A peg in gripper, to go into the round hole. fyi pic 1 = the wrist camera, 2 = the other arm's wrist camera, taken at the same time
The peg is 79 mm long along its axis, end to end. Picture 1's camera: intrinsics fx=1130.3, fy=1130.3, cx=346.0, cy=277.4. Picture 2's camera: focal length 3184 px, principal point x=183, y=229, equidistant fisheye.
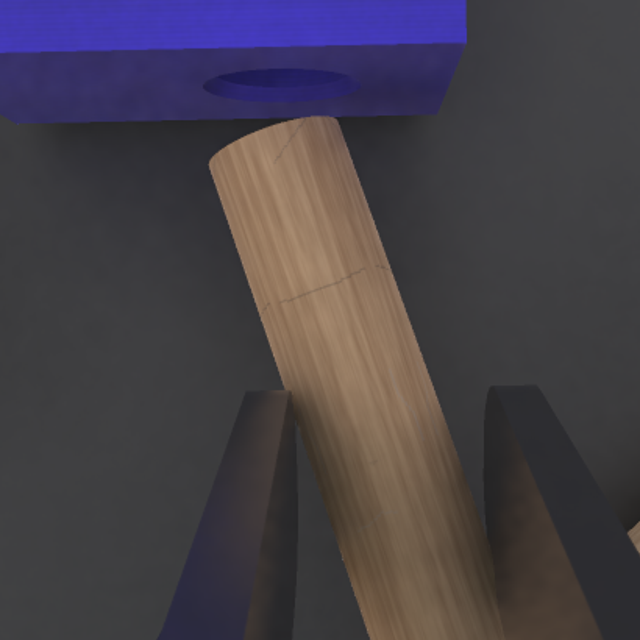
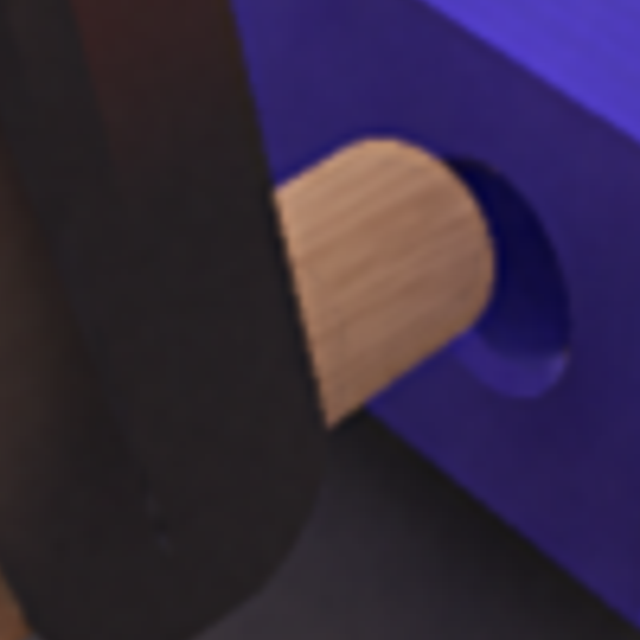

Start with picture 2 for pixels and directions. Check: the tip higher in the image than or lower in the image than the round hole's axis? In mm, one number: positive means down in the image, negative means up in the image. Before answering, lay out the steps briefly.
Tip at x=401, y=242, round hole at x=488, y=277
Gap along the axis ≈ 7.8 mm
Pushed straight in, it lands at x=485, y=208
Its miss has a component of 64.6 px up in the image
Scale that way ≈ 13.74 px/mm
Offset = 64.6 / 13.74 = 4.7 mm
So: -4.7

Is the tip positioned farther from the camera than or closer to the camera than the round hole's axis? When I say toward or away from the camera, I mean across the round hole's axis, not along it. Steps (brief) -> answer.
Picture 2: tip at x=401, y=242, round hole at x=488, y=277
Picture 1: tip at x=273, y=144, round hole at x=282, y=86
Let g be the gap along the axis, d the offset away from picture 2's camera, and s the offset downward in picture 2
s ≈ -4.7 mm
In picture 2 it looks 4.8 mm out along the axis: 0.84 g + 0.55 d + 0.01 s = 4.8
In picture 1 it looks -1.1 mm across the axis (right is positive): -0.72 d + 0.7 s = -1.1
Solving: g = 7.8 mm, d = -3.0 mm
So: closer

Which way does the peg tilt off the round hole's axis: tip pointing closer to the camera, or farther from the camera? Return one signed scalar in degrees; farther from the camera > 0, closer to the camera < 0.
17

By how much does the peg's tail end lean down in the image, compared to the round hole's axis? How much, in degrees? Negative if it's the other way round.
8
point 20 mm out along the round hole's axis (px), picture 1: x=285, y=255
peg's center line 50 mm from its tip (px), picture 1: x=424, y=574
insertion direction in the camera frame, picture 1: [-0.02, -1.00, 0.04]
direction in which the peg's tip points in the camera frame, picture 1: [-0.33, -0.94, 0.13]
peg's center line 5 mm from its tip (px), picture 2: x=361, y=268
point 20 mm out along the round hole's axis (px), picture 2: x=267, y=367
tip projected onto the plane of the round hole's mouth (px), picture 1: x=272, y=76

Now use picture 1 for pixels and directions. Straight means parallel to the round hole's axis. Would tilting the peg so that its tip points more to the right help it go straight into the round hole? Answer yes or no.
yes
